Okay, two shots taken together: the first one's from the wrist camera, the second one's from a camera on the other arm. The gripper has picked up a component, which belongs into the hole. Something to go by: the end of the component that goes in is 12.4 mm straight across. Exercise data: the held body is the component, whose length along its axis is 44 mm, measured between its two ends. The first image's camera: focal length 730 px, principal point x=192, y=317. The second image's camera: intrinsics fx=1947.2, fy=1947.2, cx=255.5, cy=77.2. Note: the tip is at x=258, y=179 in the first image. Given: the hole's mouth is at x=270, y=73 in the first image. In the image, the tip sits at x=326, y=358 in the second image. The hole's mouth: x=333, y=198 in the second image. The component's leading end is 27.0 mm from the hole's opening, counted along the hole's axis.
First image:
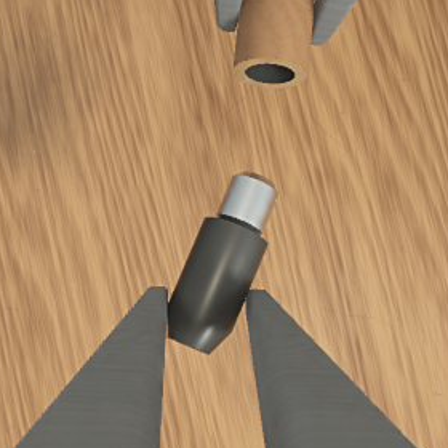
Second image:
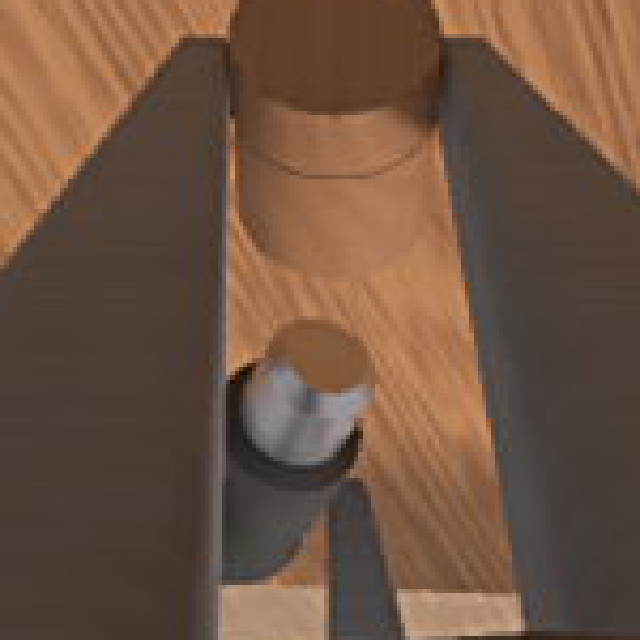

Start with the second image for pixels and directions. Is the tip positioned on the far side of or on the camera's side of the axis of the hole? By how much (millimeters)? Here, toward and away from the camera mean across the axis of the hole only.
Camera's side, 0.8 mm
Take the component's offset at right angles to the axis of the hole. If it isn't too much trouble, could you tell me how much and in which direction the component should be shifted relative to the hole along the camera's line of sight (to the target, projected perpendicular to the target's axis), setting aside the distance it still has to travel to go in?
0.8 mm away from the camera
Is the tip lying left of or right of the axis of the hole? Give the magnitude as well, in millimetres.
Left, 0.5 mm
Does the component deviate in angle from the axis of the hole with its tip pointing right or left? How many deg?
Right, 17.0 degrees
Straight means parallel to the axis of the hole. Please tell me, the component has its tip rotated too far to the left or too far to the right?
Too far to the right.
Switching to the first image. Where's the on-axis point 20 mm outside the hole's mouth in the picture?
x=262, y=152
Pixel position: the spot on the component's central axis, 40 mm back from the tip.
x=194, y=330
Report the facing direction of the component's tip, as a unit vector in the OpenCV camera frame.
[0.39, -0.92, 0.07]
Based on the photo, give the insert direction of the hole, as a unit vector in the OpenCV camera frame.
[0.10, -0.99, 0.06]
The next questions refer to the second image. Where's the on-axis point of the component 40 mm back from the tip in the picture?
x=228, y=528
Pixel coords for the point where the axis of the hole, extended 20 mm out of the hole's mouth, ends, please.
x=331, y=315
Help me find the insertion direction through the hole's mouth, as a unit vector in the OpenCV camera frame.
[-0.02, -0.65, -0.76]
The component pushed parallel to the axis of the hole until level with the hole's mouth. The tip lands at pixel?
x=327, y=205
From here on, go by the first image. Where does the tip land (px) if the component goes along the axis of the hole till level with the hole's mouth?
x=268, y=72
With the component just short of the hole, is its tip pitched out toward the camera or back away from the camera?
Back away from the camera
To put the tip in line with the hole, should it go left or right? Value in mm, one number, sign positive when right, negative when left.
+0.4
